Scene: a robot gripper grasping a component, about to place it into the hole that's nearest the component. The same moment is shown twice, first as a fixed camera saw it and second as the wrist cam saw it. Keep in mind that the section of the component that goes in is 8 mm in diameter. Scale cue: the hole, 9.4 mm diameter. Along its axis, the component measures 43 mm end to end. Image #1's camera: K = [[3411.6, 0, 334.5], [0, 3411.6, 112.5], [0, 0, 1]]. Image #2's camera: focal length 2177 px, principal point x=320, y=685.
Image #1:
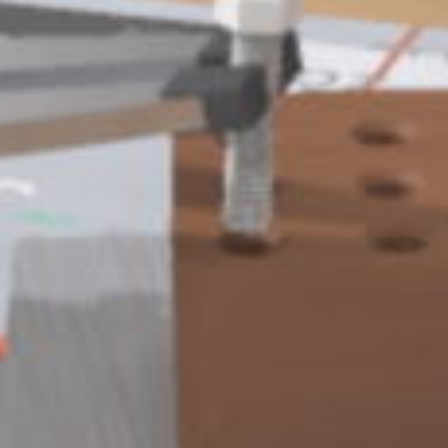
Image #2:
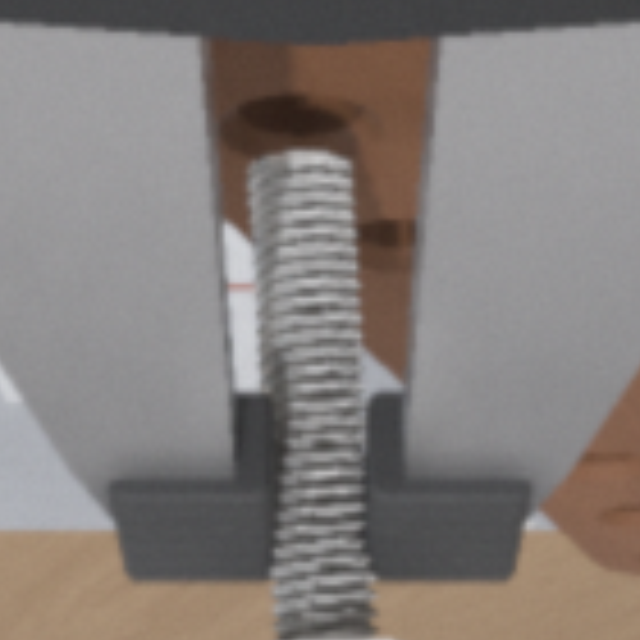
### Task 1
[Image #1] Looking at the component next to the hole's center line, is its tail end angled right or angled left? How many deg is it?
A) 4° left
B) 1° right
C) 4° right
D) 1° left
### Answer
C
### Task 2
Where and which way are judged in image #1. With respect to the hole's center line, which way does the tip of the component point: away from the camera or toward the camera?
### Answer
Toward
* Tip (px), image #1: x=246, y=223
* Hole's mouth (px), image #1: x=251, y=241
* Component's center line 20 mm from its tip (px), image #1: x=252, y=113
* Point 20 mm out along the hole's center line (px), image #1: x=249, y=132
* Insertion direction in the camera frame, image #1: [0.01, 0.93, 0.38]
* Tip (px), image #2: x=299, y=168
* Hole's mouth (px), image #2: x=300, y=130
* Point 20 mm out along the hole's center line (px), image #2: x=299, y=388
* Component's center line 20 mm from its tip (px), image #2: x=314, y=432
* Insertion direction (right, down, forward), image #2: [0.00, -0.99, 0.17]
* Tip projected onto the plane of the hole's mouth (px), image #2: x=299, y=126
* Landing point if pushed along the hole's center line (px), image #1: x=246, y=241
